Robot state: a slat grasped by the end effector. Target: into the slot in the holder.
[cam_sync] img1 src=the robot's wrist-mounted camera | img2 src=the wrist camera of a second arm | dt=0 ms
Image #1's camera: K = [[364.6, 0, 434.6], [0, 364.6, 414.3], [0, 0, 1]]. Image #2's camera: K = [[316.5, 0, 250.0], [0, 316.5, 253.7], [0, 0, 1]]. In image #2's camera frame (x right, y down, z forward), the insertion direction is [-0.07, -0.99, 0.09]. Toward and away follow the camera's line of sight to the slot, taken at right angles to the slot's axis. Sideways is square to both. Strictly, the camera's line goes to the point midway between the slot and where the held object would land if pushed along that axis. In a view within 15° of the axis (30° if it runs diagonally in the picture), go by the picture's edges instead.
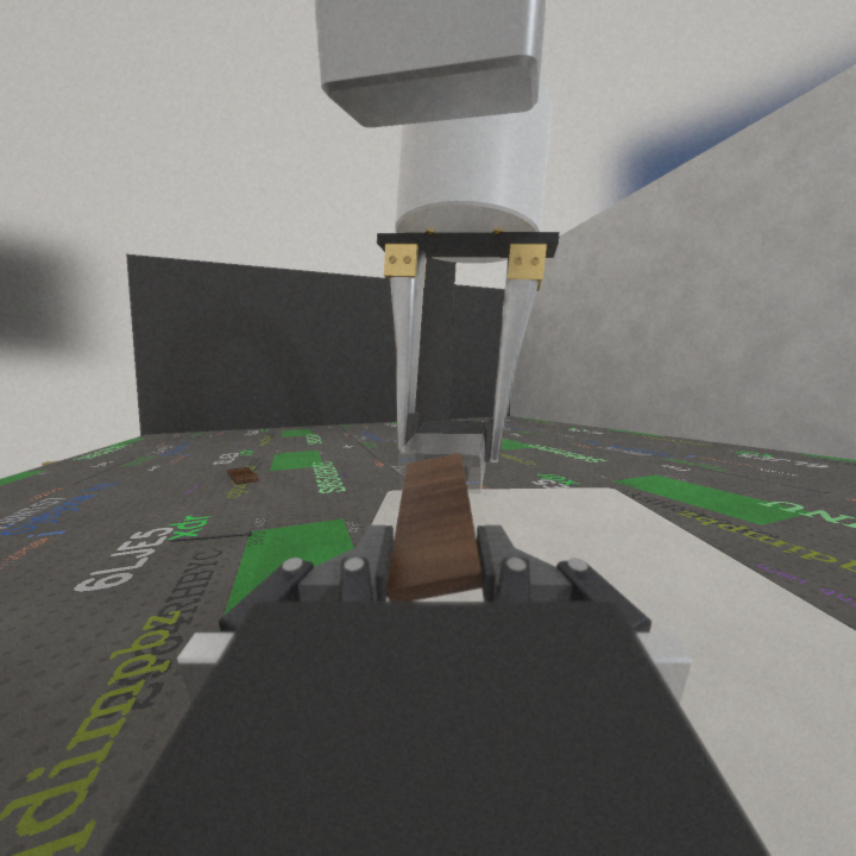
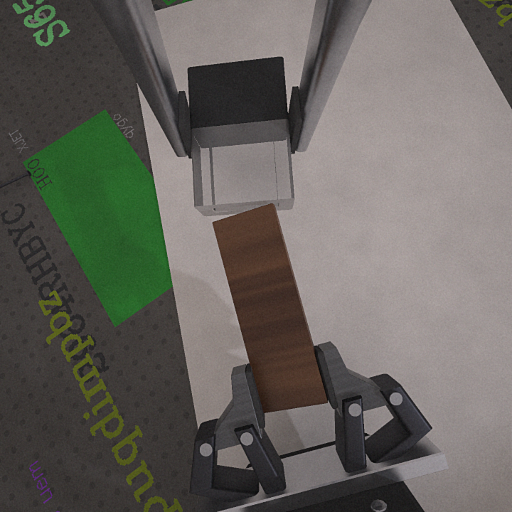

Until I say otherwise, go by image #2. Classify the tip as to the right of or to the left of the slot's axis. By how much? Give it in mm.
left, 1.3 mm

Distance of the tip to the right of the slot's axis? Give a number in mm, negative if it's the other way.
-1.3

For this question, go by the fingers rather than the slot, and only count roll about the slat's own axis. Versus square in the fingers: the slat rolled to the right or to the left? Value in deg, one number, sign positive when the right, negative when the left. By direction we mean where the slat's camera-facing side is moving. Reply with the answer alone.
-13

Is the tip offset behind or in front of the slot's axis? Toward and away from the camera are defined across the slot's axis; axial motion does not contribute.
in front

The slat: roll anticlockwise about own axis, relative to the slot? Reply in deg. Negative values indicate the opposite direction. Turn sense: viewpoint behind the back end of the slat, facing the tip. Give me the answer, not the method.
10

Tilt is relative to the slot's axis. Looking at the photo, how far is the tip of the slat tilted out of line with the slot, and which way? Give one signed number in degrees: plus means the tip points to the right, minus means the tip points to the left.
-11°

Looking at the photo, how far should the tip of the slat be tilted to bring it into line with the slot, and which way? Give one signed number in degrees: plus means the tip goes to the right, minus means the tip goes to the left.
11°

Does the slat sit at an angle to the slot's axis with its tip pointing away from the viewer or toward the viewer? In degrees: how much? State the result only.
toward, 2 degrees

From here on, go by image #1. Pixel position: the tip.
[435, 463]

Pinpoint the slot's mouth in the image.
[438, 473]

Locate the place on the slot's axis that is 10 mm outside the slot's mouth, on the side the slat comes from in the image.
[434, 482]

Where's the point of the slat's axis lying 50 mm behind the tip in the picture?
[435, 527]

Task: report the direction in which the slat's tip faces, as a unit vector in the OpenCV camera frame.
[0.00, -0.30, 0.96]

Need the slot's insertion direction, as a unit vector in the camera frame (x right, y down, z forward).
[0.20, -0.25, 0.95]

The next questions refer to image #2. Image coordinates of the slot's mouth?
[245, 208]

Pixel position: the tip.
[243, 213]

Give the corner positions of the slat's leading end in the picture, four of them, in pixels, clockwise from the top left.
[211, 222], [272, 202], [274, 204], [216, 223]

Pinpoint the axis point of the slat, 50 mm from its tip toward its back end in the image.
[276, 336]

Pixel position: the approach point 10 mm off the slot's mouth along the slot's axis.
[247, 231]

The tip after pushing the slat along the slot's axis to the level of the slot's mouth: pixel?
[242, 204]

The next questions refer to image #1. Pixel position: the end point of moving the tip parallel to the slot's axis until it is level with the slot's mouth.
[436, 460]
